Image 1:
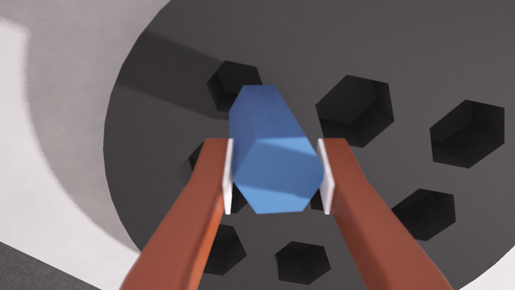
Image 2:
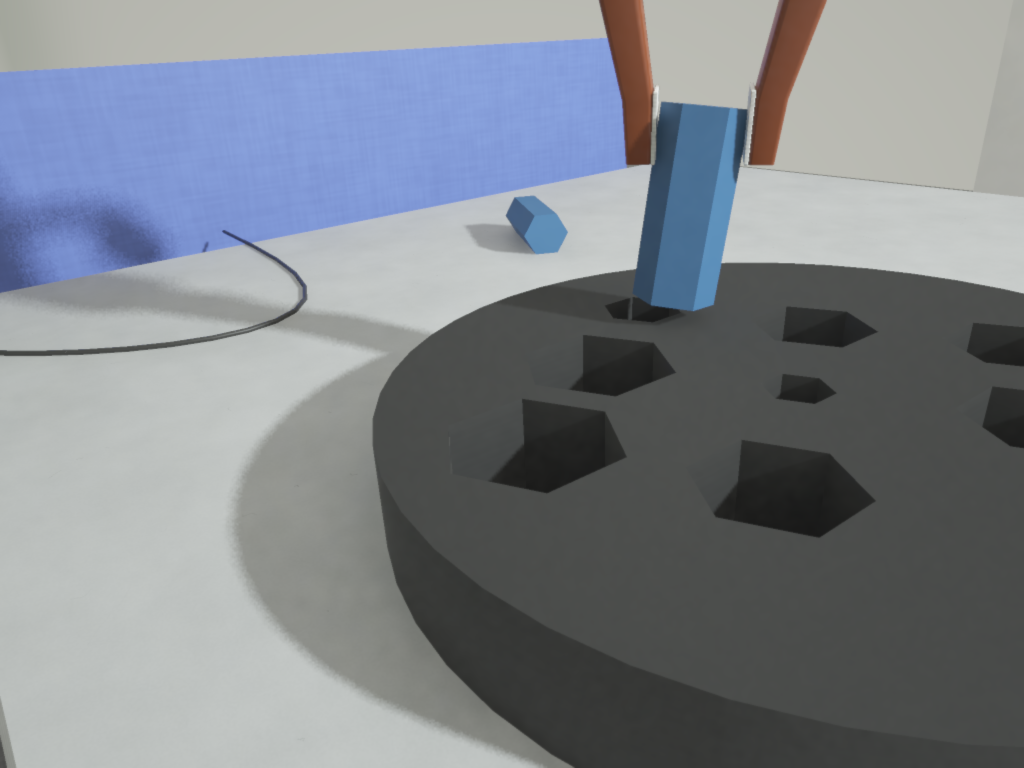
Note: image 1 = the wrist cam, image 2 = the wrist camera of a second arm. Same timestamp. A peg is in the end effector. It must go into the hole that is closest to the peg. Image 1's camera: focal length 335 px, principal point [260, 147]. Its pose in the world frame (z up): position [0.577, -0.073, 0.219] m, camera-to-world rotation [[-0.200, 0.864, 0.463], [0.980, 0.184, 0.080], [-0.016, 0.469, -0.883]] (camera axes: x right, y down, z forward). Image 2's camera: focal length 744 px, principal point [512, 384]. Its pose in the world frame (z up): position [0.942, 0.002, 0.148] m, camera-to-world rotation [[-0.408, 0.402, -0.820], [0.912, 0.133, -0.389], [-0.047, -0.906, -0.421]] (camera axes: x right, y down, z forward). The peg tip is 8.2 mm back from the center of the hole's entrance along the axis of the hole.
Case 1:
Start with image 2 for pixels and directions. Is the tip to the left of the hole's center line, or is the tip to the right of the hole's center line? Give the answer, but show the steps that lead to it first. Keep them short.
Tip at [672, 299], hole at [642, 309]
Gap along the axis ≈ 8.2 mm
Pushed straight in, it lands at [671, 317]
Its miss has a component of 29.9 px to the right
Scale that way ≈ 2.37 px/mm
Offset = 29.9 / 2.37 = 12.6 mm
=> right

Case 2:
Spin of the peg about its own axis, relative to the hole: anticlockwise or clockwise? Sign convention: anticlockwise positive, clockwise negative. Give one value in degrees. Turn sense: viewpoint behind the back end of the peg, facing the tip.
11

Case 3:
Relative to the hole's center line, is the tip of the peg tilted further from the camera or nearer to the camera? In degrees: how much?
4° nearer

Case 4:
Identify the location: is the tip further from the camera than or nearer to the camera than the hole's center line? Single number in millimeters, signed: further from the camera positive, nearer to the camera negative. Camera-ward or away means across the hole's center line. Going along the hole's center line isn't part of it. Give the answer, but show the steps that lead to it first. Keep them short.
Image 2: tip at [672, 299], hole at [642, 309]
Image 1: tip at [259, 111], hole at [236, 89]
Let g be the gap along the axis, d the offset away from image 2's camera, and s the offset to the right in image 2
s ≈ 12.6 mm
In image 2 it looks 4.3 mm out along the axis: 0.94 g + 0.33 d - 0.01 s = 4.3
In image 1 it looks 8.2 mm out along the axis: 0.32 g - 0.9 d - 0.28 s = 8.2
Solving: g = 8.3 mm, d = -10.1 mm
=> -10.1

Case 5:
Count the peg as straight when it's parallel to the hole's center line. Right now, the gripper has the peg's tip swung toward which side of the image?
Left

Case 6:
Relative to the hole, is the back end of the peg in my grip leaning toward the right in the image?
Yes
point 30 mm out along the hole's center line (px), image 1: [231, 109]
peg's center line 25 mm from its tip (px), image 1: [264, 126]
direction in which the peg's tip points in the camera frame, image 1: [-0.10, -0.40, 0.91]
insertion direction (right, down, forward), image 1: [0.02, -0.47, 0.88]
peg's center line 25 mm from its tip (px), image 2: [682, 239]
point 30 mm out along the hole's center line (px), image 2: [644, 241]
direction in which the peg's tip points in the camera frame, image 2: [-0.08, 0.92, 0.38]
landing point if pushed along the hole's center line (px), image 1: [259, 105]

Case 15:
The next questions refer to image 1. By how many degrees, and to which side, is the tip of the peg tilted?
6° to the left

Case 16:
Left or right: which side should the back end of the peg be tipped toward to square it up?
Left
